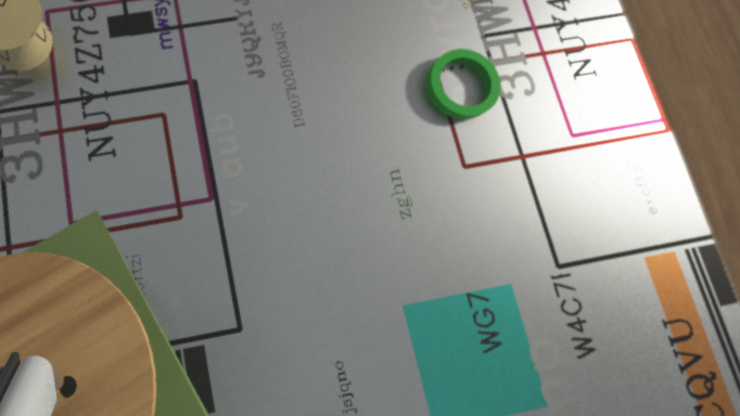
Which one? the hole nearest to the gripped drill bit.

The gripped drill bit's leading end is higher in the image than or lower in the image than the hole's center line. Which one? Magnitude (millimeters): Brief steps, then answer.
Leading end at (54, 380), hole at (66, 386)
Gap along the axis ≈ 10.1 mm
Pushed straight in, it lands at (65, 381)
Its miss has a component of 5.3 px up in the image
Scale that way ≈ 4.43 px/mm
Offset = 5.3 / 4.43 = 1.2 mm
Answer: 1.2 mm higher
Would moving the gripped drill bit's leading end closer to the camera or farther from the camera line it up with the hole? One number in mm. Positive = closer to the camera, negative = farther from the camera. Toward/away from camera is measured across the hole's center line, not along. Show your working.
Leading end at (54, 380), hole at (66, 386)
Gap along the axis ≈ 10.1 mm
Pushed straight in, it lands at (65, 381)
Its miss has a component of 1.6 px farther from the camera
Scale that way ≈ 3.96 px/mm
Offset = 1.6 / 3.96 = 0.4 mm
Answer: +0.4
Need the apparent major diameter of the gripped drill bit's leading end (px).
18
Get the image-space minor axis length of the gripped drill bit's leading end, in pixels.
15
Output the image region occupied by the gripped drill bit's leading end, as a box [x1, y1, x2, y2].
[46, 372, 62, 389]
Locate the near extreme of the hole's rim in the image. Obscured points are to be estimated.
(76, 387)
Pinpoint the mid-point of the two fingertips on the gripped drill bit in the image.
(6, 379)
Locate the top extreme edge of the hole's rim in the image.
(67, 375)
